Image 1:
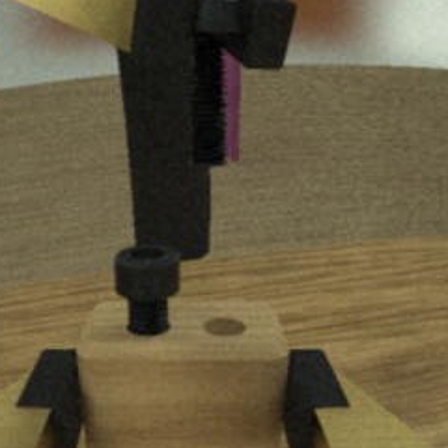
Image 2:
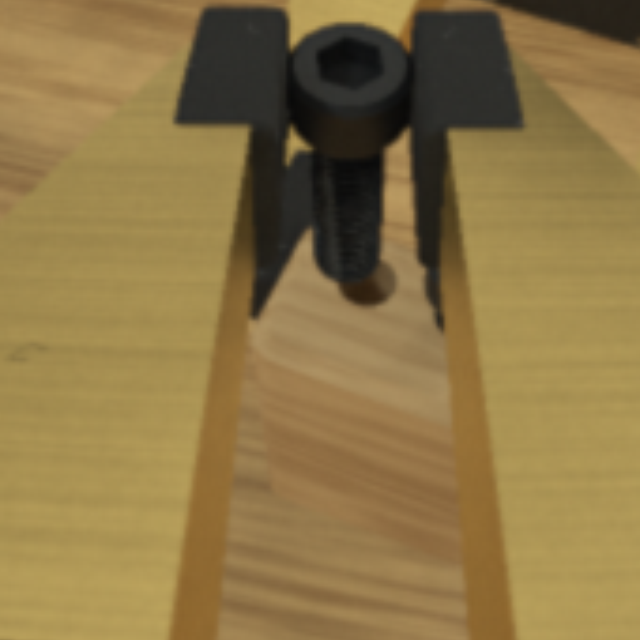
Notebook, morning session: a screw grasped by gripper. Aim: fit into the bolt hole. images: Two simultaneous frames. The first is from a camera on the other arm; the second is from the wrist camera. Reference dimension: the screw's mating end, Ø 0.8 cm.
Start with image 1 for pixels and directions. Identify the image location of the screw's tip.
(207, 163)
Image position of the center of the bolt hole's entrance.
(224, 326)
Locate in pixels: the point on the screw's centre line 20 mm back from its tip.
(208, 65)
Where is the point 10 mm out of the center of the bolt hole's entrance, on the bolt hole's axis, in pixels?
(225, 278)
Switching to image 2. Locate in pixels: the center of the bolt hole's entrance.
(367, 281)
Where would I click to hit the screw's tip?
(347, 257)
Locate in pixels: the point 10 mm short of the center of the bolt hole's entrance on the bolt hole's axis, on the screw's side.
(368, 242)
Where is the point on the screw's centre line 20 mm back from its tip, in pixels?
(348, 151)
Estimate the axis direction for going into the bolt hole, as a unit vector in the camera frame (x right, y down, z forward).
[-0.02, 0.66, 0.75]
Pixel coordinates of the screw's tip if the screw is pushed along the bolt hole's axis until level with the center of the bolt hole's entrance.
(345, 375)
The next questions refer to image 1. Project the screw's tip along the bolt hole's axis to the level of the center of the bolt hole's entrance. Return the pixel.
(205, 297)
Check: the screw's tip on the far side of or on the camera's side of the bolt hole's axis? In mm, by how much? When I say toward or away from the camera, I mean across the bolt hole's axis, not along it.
15.0 mm to the far side
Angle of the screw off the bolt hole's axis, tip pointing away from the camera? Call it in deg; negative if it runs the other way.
0.0
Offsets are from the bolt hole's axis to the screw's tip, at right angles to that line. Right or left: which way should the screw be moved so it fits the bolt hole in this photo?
right
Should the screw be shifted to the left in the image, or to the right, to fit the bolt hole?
It should be shifted to the right.
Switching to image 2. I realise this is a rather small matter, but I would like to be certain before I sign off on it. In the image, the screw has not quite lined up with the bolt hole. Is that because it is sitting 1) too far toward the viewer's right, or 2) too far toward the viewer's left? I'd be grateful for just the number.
2
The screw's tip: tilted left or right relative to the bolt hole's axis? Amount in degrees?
0.0°
